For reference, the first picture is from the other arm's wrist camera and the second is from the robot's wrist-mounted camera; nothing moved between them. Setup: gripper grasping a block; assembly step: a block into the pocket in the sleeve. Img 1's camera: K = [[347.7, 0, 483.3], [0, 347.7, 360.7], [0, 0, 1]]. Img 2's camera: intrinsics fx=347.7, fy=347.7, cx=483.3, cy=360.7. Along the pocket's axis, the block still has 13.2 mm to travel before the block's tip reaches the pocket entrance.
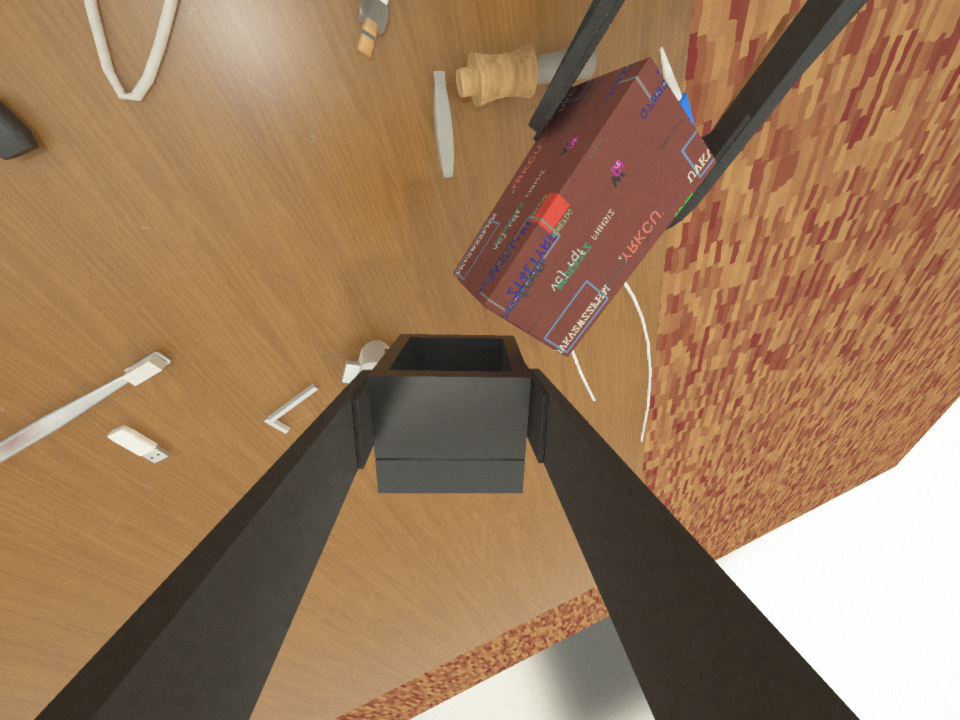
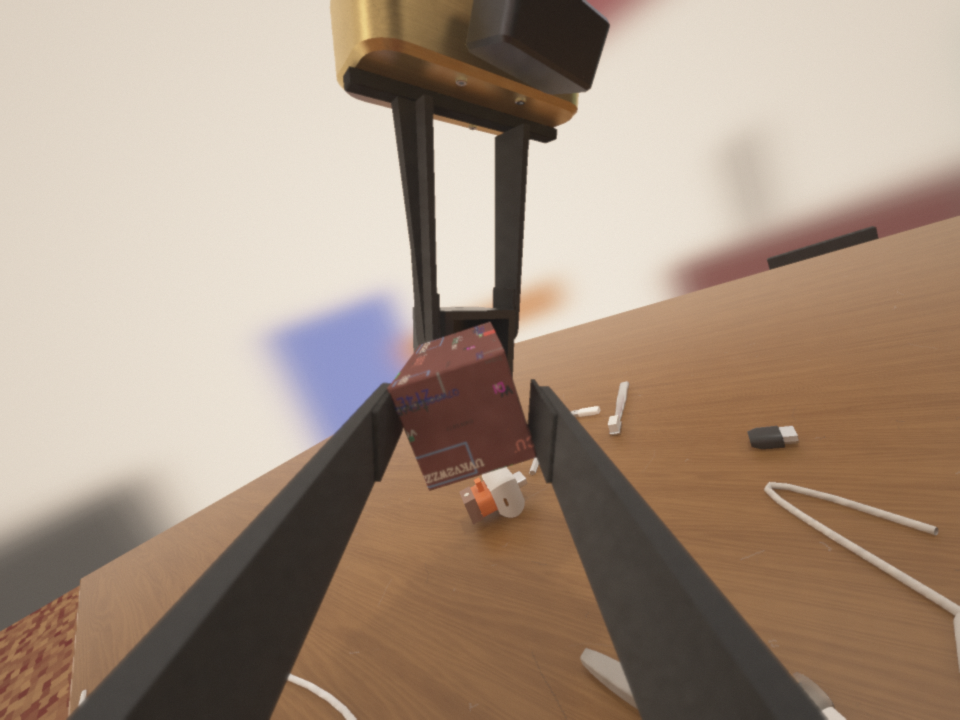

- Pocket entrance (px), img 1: [454, 351]
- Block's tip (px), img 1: [506, 314]
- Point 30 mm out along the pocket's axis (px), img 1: [453, 266]
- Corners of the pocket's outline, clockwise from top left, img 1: [410, 337], [503, 338], [512, 371], [388, 370]
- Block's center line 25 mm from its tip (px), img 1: [548, 254]
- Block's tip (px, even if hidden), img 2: [466, 367]
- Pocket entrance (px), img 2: [482, 352]
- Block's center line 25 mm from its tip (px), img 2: [466, 381]
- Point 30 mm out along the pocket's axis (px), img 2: [515, 361]
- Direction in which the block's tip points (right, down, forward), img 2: [-0.04, -0.23, 0.97]
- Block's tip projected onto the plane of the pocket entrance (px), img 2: [453, 362]
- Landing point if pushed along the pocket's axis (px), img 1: [505, 349]
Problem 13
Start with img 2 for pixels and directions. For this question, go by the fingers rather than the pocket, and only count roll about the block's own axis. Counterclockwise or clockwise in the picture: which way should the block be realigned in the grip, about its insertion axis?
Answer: clockwise
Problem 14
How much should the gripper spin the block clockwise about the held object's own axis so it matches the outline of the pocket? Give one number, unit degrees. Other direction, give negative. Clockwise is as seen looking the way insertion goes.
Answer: 20
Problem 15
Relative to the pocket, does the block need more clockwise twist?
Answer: Yes.
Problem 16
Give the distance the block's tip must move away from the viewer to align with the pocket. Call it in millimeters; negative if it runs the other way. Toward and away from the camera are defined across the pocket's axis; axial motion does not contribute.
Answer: 16.4
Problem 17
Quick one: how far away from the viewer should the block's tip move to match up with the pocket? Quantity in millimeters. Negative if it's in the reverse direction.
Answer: 16.4
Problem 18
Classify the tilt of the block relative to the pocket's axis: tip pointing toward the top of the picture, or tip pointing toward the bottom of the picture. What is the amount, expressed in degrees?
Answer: 12° up
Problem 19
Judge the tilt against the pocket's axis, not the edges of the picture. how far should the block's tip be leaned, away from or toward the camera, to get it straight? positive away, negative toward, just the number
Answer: -31°
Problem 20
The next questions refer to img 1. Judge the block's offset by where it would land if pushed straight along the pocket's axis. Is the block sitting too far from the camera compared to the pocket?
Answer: Yes
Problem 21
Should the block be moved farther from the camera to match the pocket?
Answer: No
